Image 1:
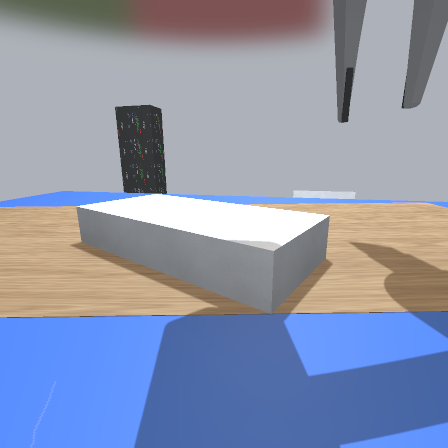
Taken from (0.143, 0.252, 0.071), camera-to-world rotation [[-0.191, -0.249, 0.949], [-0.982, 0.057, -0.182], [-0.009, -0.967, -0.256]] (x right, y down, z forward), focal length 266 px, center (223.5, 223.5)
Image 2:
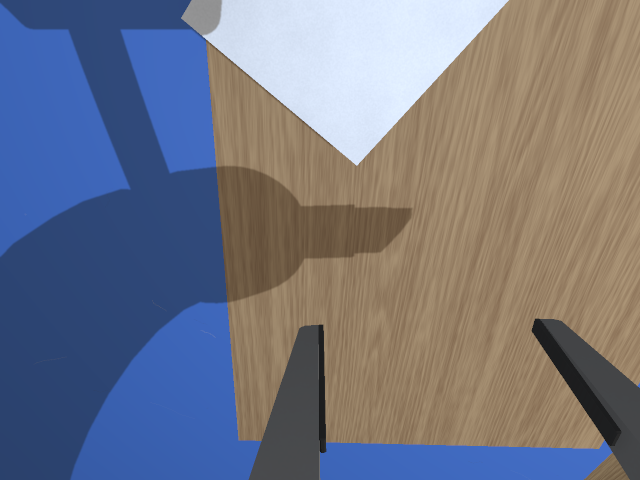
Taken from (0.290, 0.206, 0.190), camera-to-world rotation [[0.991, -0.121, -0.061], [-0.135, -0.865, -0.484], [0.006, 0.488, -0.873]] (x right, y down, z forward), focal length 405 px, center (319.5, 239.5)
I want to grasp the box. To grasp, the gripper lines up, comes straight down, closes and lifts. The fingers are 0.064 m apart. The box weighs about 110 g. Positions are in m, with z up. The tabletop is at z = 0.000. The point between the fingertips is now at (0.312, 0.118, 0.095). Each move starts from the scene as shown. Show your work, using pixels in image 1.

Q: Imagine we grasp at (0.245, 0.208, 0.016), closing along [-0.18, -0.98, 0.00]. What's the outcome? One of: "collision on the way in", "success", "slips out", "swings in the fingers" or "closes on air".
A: Open fingertips: (205, 280) and (347, 278)
Their height above the table: 0.016 m
Way in: clear.
The fingers overlap it by 0.014 m from their tips.
They meet a corner or a slope.
That's too steep for friction to hold.
Answer: slips out

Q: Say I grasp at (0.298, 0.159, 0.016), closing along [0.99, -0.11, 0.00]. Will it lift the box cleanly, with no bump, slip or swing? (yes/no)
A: Open fingertips: (298, 224) and (340, 254)
Their height above the table: 0.016 m
Way in: clear.
The fingers overlap it by 0.014 m from their tips.
They meet a corner or a slope.
That's too steep for friction to hold.
Answer: no
